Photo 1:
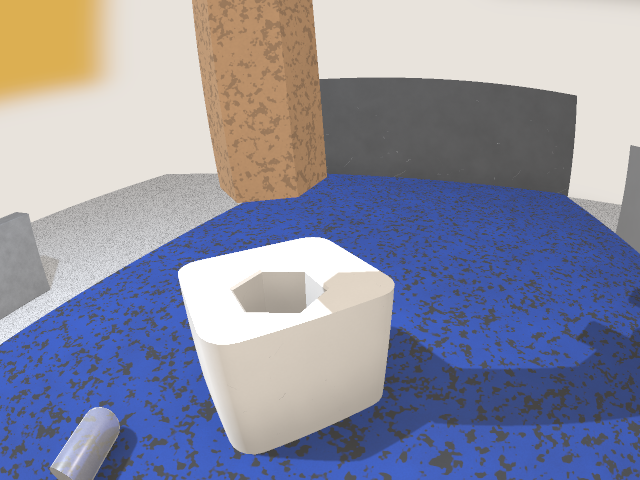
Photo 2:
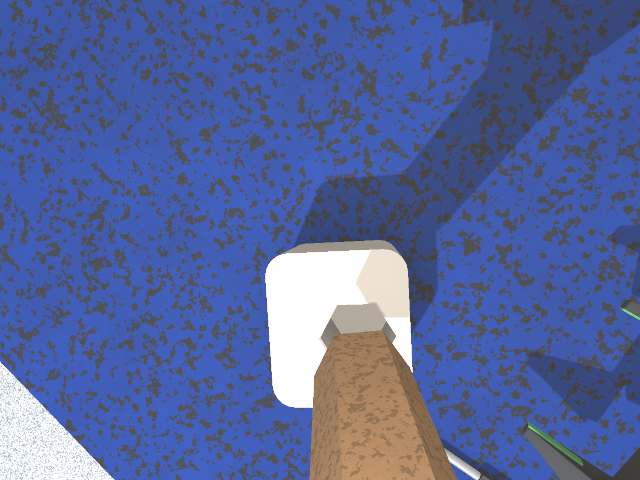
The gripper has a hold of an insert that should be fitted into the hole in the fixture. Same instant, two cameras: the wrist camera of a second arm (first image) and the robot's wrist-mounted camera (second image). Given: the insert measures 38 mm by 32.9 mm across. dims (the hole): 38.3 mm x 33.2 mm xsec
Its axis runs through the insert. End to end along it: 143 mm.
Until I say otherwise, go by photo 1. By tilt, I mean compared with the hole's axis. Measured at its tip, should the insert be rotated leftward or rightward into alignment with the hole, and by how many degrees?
Leftward, 4.5°
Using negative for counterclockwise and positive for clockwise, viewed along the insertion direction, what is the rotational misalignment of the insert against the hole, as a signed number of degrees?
-2.2°
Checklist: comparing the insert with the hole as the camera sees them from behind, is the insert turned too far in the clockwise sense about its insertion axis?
No
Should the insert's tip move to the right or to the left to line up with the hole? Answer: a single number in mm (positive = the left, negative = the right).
+0.8
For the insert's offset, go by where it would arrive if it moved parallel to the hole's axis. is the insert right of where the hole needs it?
yes
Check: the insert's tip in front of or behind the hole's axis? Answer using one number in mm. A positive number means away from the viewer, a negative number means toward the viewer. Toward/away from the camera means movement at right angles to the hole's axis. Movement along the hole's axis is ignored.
-2.3
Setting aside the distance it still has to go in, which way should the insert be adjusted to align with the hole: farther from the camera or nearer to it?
Farther
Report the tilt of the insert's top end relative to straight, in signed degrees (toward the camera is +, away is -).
+7.6°
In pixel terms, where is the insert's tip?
[272, 181]
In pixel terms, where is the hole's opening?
[278, 288]
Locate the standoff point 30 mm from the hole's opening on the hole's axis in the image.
[272, 216]
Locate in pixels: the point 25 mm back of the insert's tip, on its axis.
[263, 110]
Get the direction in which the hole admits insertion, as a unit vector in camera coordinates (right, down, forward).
[0.02, 0.93, 0.36]
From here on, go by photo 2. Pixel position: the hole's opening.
[357, 337]
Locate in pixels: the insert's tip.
[361, 371]
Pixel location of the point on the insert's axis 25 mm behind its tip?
[368, 408]
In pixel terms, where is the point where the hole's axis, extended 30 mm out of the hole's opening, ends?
[356, 358]
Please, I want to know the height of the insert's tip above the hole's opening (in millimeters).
43.2 mm
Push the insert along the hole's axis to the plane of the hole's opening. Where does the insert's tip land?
[362, 337]
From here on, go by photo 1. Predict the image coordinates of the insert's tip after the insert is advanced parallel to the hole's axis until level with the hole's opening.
[280, 291]
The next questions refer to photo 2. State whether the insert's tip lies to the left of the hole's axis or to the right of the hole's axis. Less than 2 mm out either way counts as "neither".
Right
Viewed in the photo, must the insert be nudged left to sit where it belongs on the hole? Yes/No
Yes
